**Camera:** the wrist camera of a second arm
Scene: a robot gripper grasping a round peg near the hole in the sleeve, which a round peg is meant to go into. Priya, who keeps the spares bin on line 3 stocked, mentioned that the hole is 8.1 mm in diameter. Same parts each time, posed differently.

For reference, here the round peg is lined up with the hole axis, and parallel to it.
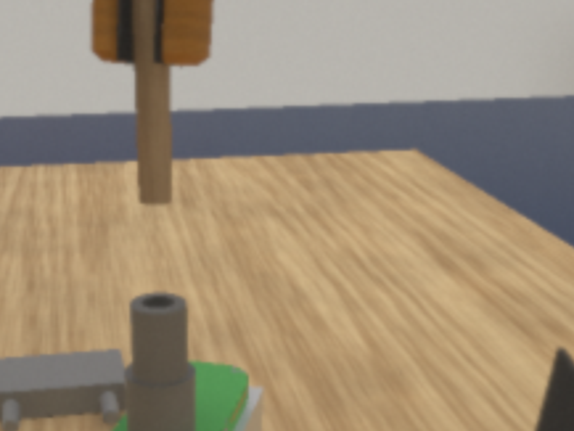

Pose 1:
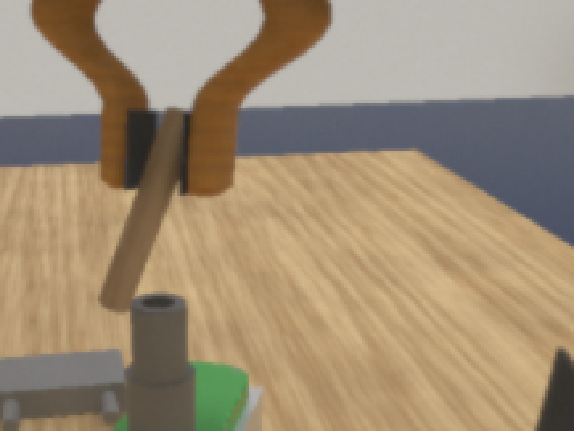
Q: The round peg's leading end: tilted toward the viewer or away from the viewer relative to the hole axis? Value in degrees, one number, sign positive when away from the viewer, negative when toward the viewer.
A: 5.4

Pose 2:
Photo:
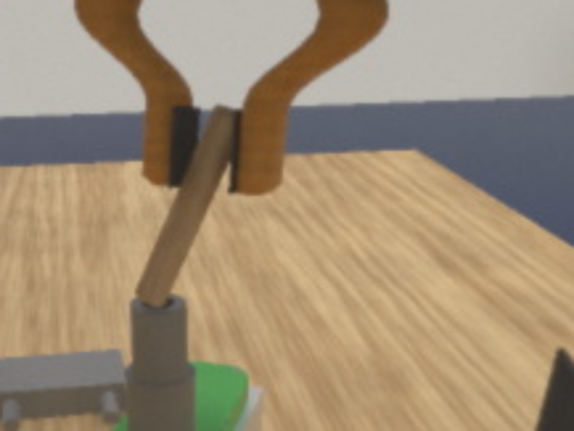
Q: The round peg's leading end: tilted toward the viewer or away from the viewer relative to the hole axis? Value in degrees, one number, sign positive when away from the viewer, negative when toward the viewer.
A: 11.1

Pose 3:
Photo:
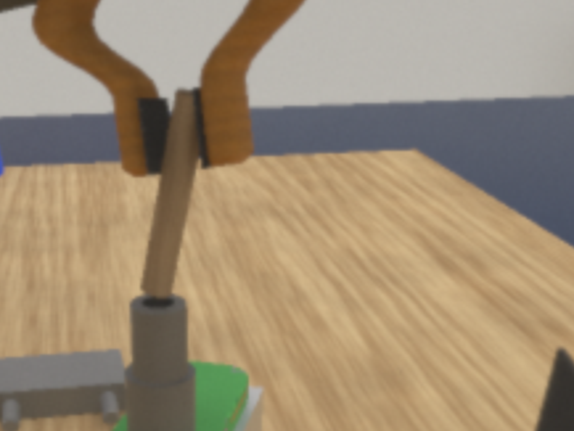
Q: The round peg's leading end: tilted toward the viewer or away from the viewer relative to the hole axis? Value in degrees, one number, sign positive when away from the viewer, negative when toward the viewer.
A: 3.5
